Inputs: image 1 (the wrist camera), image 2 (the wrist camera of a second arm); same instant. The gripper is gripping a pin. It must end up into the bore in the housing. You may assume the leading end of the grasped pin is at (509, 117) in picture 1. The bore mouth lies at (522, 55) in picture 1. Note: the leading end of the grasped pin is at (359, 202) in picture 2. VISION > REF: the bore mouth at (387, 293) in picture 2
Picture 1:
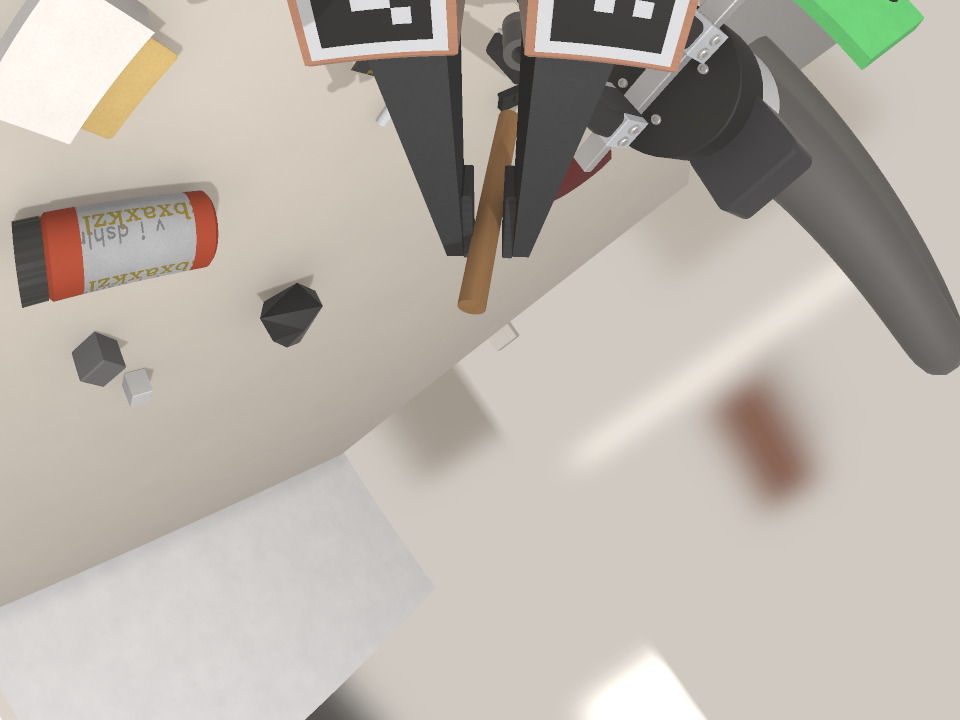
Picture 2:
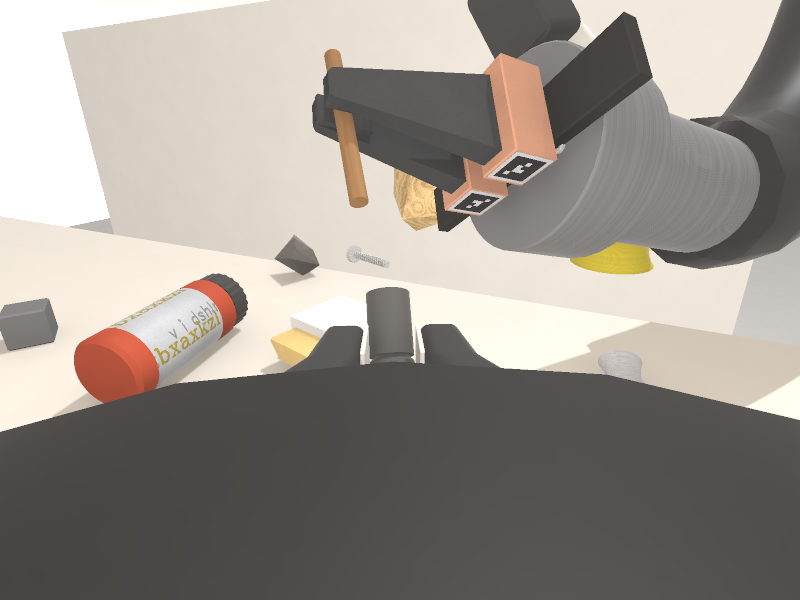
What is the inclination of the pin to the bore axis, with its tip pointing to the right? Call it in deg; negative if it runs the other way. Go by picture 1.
8
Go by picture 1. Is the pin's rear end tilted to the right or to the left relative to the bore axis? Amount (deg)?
8° left
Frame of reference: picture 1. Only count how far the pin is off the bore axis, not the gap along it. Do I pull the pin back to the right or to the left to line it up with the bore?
right
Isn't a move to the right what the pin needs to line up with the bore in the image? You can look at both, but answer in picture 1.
Yes
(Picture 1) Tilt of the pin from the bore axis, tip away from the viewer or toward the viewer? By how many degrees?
3° toward
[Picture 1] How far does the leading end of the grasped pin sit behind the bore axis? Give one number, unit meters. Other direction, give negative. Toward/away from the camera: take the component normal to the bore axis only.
0.0042
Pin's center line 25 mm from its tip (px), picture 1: (495, 186)
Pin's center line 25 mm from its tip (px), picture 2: (346, 131)
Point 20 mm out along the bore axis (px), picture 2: (383, 221)
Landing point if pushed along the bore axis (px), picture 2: (363, 297)
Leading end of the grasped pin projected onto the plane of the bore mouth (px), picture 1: (506, 68)
